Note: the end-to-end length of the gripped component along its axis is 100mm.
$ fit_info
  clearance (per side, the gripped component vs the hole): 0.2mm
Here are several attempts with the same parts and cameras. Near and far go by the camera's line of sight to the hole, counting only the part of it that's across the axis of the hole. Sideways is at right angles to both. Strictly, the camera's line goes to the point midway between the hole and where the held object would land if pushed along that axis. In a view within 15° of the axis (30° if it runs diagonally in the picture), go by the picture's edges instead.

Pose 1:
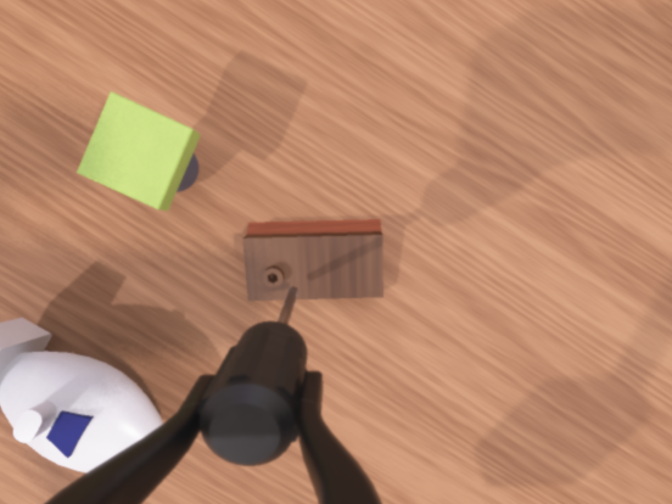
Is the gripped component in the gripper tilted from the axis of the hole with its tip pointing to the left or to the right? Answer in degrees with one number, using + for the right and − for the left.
0

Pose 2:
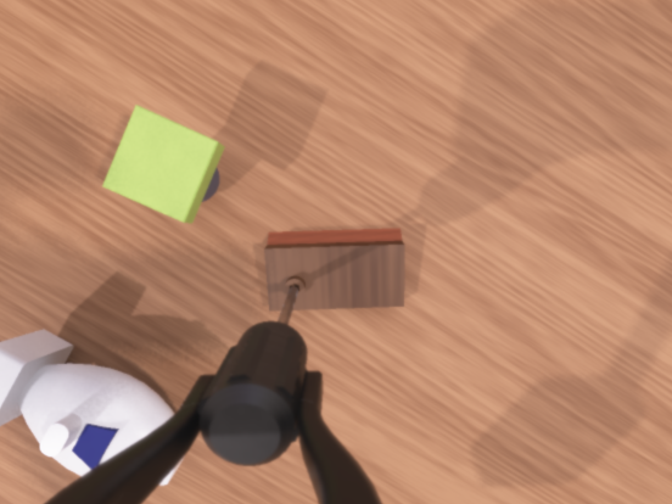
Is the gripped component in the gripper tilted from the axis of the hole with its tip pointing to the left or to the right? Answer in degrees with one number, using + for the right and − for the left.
0

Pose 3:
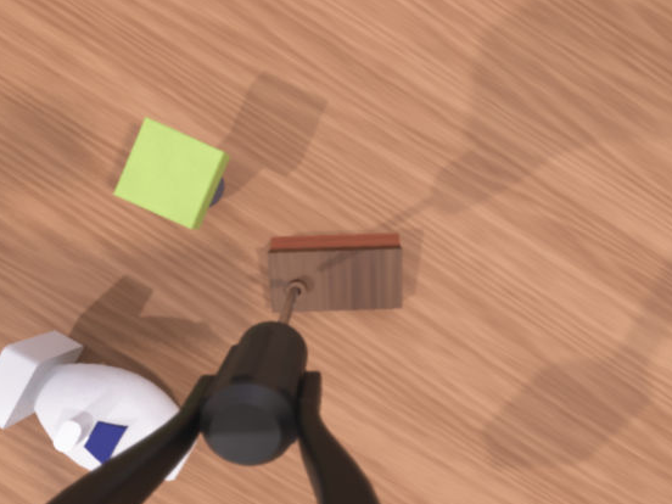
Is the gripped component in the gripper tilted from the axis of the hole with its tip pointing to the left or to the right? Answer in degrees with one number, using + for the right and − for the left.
0

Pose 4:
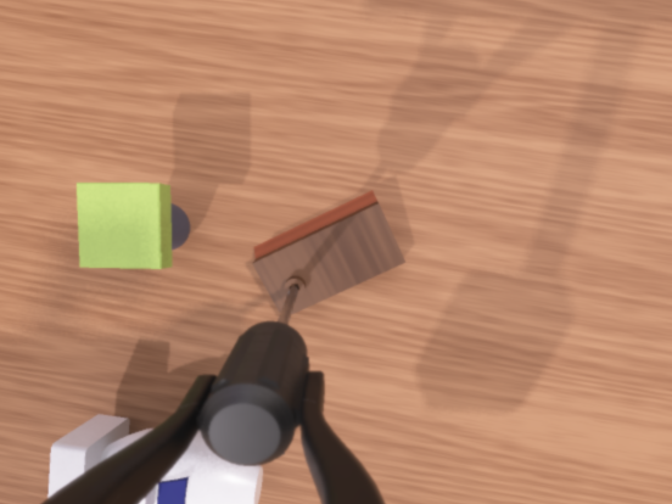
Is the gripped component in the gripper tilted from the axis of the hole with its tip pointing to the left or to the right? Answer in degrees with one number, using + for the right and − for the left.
0

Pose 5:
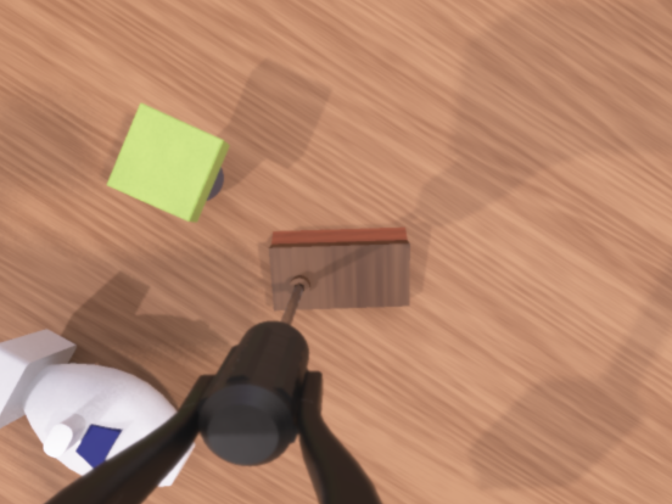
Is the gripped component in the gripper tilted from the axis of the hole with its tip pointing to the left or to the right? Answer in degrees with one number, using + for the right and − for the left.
1

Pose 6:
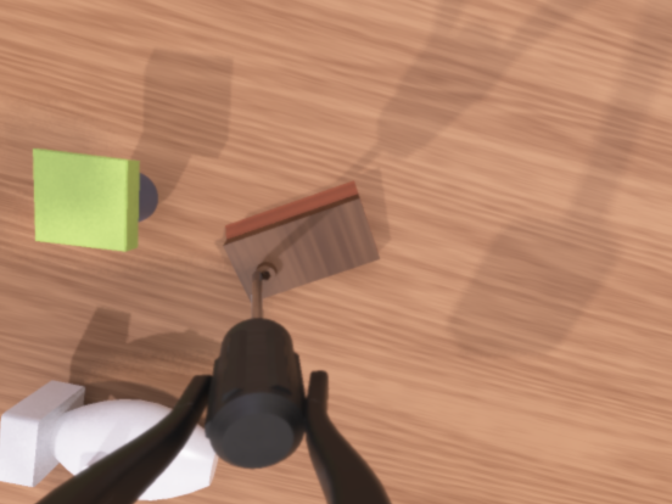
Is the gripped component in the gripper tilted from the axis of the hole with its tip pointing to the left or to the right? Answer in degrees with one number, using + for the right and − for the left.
-7

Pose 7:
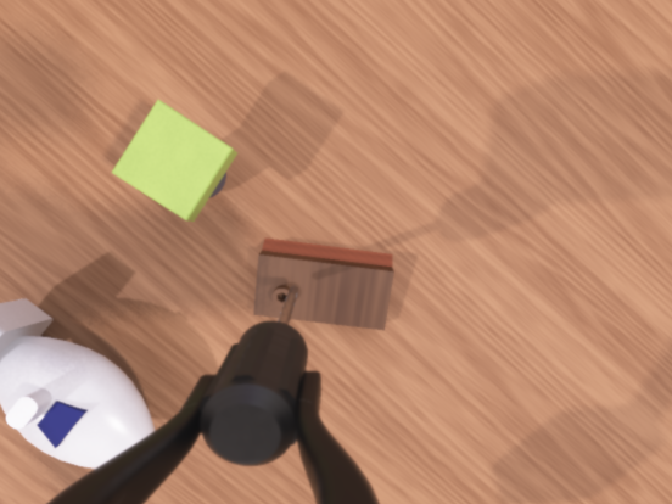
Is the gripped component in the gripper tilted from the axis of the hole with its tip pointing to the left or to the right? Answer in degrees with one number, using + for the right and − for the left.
0

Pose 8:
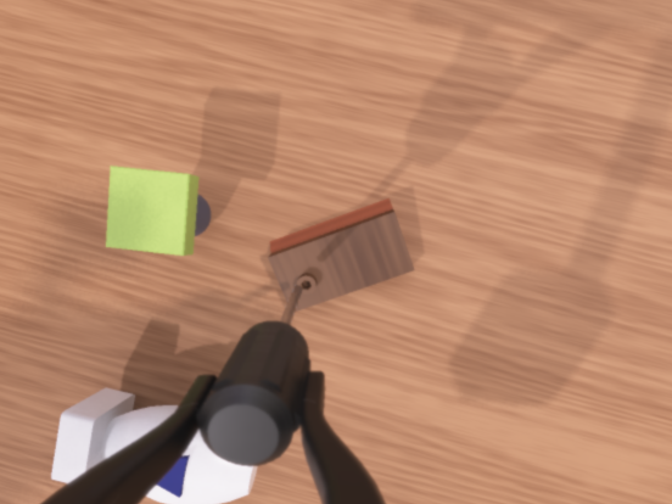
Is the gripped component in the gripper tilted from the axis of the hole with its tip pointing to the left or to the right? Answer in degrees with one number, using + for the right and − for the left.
0
